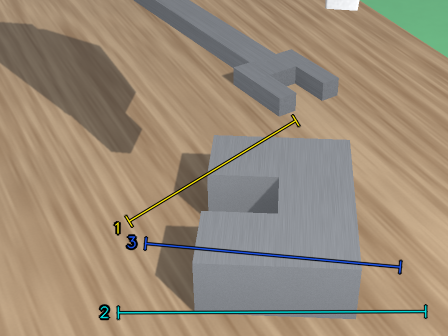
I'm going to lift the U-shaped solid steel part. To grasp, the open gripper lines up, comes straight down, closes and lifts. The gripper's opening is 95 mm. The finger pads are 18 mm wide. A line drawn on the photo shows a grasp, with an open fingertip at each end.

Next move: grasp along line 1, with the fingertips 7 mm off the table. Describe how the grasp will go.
It slips out as the fingers close.
